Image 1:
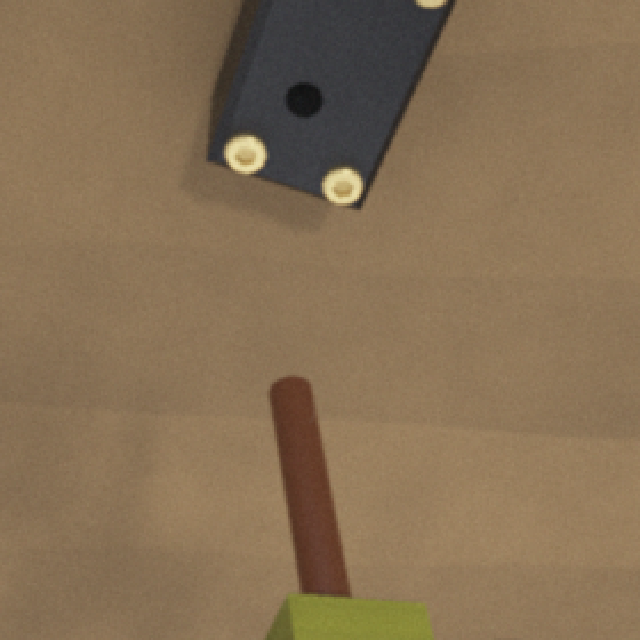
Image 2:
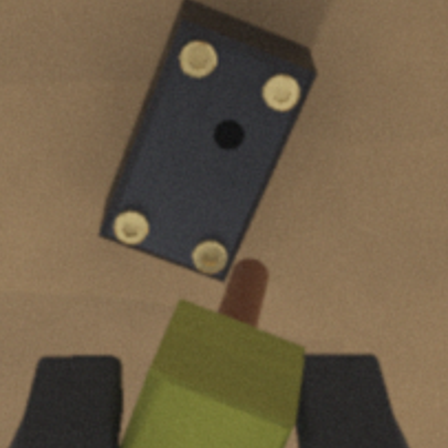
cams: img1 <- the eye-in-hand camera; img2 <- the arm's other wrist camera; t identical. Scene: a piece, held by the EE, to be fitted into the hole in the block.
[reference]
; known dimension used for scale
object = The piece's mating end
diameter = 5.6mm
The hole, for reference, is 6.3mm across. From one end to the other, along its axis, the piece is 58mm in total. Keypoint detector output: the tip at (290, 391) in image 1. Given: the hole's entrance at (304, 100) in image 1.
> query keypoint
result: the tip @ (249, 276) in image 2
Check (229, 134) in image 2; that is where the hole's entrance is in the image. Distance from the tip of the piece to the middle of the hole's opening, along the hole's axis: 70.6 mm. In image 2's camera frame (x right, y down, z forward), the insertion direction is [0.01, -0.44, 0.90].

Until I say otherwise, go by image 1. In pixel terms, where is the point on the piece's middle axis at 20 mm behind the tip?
(312, 514)
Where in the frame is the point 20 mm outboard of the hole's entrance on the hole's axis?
(304, 167)
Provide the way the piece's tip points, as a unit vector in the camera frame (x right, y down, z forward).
[-0.16, -0.79, 0.59]
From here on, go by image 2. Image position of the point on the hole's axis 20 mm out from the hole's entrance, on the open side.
(231, 167)
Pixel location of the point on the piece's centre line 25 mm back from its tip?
(231, 340)
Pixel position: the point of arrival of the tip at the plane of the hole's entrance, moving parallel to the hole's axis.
(237, 133)
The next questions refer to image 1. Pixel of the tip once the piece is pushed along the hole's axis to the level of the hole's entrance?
(293, 102)
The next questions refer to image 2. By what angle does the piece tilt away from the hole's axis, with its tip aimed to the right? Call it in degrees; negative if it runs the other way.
7
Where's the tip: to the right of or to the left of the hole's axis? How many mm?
2 mm right
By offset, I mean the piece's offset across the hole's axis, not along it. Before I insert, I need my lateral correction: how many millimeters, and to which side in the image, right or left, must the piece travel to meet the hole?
2 mm, left
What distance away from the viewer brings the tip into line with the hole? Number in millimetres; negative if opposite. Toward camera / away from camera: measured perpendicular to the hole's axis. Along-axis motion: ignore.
0
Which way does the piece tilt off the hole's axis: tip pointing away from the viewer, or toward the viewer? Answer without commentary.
away
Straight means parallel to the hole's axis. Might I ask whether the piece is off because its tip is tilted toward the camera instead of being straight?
No
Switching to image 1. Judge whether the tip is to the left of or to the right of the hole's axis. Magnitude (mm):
2 mm left
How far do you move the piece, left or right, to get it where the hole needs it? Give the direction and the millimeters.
2 mm right
